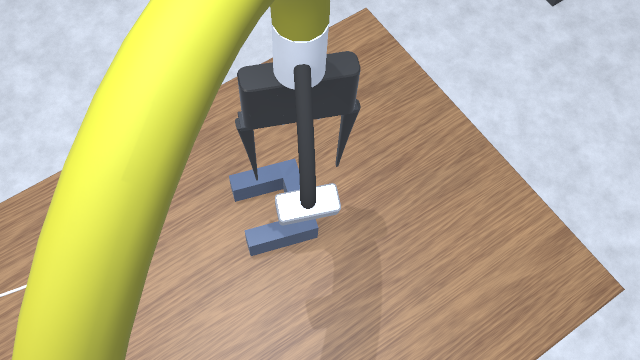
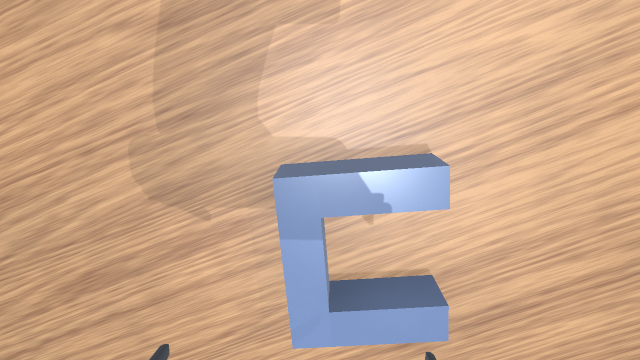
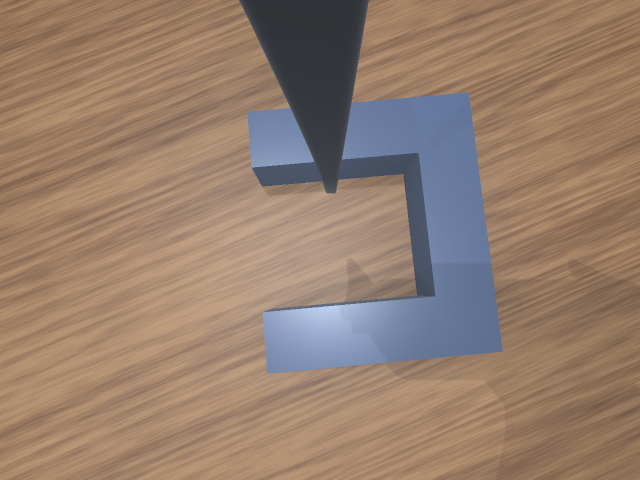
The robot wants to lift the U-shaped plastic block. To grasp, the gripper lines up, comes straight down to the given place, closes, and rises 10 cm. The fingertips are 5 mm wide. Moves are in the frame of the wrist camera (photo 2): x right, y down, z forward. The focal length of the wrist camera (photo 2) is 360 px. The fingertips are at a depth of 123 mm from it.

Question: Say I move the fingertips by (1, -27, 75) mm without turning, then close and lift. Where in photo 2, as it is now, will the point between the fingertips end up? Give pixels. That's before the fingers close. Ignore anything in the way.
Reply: (307, 239)

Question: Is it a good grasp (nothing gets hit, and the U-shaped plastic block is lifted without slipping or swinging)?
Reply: Yes.

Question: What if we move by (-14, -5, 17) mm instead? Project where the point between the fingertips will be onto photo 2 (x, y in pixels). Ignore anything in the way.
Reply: (263, 319)

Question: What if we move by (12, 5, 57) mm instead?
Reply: (327, 308)

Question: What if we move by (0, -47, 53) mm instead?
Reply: (303, 205)

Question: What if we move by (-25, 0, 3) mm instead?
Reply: (224, 348)
